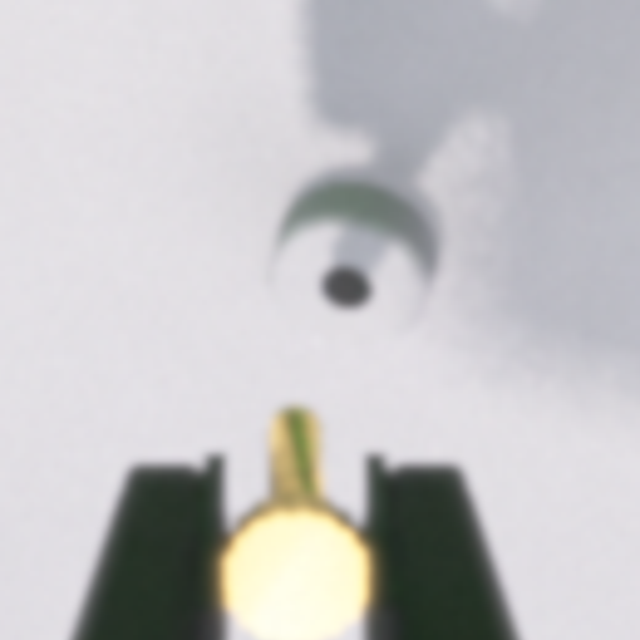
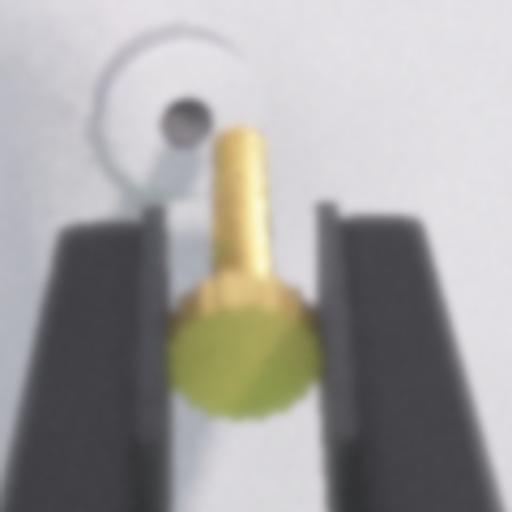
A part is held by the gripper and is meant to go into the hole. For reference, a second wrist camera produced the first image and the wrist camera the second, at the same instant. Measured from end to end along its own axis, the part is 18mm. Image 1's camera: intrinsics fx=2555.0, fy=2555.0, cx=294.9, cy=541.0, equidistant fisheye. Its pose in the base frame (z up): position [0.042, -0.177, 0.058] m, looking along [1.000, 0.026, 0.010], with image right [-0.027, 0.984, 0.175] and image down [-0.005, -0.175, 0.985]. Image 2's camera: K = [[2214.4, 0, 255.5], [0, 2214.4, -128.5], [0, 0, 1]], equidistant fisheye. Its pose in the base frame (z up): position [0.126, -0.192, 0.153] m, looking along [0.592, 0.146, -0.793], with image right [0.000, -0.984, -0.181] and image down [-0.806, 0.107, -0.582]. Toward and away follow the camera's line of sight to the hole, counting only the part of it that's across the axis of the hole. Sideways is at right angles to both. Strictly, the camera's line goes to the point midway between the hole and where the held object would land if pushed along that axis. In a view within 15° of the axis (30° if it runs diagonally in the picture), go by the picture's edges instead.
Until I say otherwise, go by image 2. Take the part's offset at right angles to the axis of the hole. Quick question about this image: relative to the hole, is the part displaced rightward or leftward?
It's displaced rightward.
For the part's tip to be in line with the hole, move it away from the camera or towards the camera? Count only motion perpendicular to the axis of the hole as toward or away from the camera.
away
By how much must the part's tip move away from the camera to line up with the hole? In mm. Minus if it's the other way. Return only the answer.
+1.4
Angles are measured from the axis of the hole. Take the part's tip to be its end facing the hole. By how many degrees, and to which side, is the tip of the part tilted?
16.4° to the right
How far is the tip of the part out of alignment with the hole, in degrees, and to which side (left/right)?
16.4 degrees, right
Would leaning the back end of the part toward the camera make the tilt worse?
No
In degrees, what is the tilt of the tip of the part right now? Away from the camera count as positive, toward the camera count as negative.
-8.8°
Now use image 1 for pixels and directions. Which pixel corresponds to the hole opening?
(346, 288)
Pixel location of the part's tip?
(295, 427)
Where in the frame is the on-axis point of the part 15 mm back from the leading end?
(295, 551)
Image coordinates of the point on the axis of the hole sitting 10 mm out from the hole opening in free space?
(314, 394)
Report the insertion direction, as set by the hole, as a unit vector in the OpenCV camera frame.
[0.19, -0.66, 0.73]
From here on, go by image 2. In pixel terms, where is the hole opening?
(186, 123)
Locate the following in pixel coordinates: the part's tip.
(238, 146)
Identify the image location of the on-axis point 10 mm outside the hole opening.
(219, 181)
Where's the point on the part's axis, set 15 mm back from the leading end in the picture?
(243, 325)
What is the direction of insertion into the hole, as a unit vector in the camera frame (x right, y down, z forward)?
[-0.20, -0.20, 0.96]
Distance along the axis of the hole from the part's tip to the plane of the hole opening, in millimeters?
10.6 mm
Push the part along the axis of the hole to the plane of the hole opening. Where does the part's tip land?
(201, 87)
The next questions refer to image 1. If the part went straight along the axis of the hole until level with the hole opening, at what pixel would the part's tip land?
(329, 314)
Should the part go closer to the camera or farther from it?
Closer
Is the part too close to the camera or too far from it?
Too far
